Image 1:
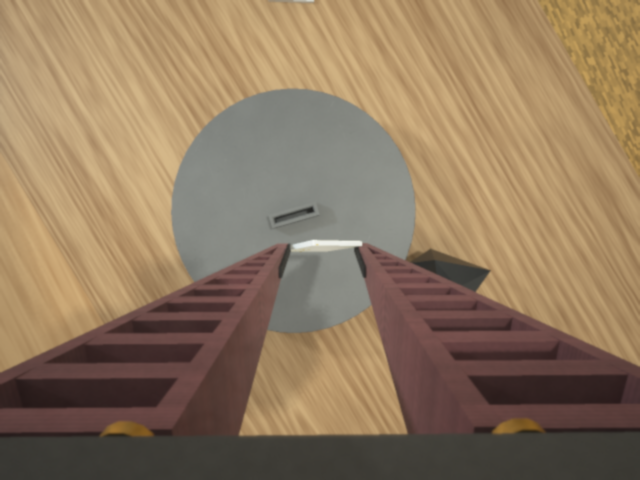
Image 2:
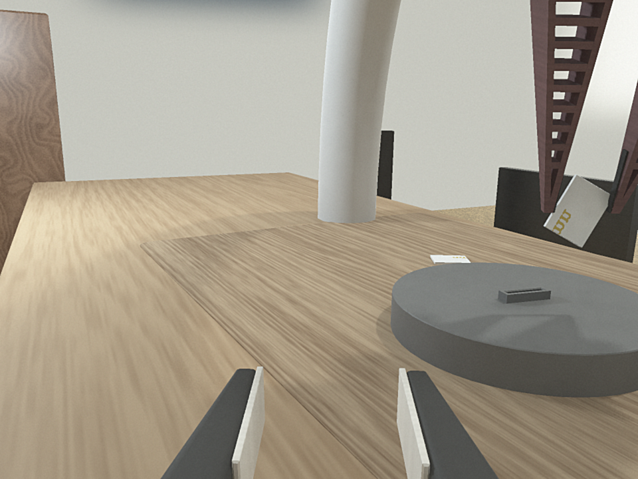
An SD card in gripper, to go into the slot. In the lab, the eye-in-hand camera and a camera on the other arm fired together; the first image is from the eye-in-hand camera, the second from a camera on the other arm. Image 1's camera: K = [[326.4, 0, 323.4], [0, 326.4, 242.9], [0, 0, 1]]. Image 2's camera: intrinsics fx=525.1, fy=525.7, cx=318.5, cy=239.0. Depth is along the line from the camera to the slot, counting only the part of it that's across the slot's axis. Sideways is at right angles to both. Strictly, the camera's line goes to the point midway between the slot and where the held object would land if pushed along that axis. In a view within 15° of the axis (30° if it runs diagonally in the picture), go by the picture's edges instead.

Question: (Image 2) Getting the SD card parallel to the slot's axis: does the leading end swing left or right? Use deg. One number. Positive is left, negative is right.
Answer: -23
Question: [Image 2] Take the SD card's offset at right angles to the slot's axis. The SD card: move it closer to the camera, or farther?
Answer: Farther
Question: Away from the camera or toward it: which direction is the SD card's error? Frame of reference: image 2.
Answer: Toward the camera.
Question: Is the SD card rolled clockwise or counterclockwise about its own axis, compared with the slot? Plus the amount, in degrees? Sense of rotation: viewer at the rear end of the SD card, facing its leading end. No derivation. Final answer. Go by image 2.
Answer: clockwise, 16°
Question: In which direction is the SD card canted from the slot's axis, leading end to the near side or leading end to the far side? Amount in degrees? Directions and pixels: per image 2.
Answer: near side, 18°
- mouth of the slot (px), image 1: (293, 214)
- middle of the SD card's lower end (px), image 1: (305, 249)
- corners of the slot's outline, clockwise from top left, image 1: (273, 217), (312, 206), (314, 211), (275, 223)
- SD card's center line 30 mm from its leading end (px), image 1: (336, 243)
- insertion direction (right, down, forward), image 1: [0.00, -0.01, 1.00]
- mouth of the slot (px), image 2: (524, 290)
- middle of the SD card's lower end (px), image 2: (562, 236)
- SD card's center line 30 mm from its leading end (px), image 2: (592, 188)
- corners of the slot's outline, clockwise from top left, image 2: (504, 291), (540, 287), (544, 289), (508, 293)
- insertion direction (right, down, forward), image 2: [-0.01, 0.97, 0.23]
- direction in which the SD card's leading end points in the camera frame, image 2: [-0.49, 0.87, 0.10]
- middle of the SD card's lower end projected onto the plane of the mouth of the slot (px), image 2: (554, 302)
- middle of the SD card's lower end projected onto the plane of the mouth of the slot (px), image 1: (308, 247)
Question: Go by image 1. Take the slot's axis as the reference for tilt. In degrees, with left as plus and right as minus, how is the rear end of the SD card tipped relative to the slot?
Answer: -29°
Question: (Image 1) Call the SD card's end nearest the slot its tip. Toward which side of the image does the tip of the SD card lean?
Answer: Left
